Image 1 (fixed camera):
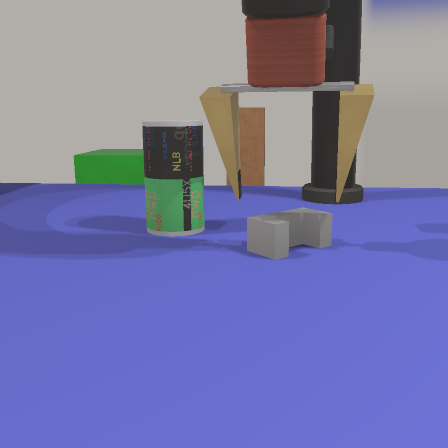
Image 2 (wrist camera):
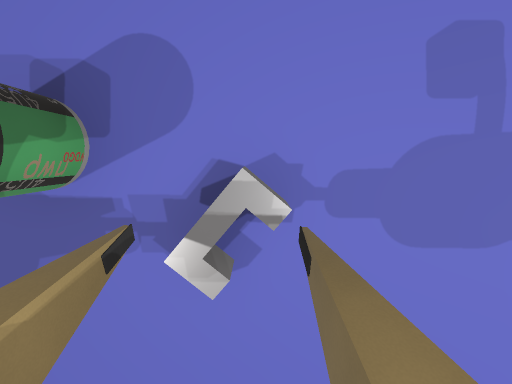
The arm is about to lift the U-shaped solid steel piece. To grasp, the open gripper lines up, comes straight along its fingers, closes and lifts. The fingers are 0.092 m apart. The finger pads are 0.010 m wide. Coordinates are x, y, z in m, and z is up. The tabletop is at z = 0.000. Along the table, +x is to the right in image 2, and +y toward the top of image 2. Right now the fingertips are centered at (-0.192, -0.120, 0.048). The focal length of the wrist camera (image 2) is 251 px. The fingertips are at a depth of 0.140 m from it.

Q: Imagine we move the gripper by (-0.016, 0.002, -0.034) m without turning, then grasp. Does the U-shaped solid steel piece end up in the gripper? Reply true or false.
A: false

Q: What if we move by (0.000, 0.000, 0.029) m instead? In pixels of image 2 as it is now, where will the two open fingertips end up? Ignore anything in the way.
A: (101, 251) and (310, 254)
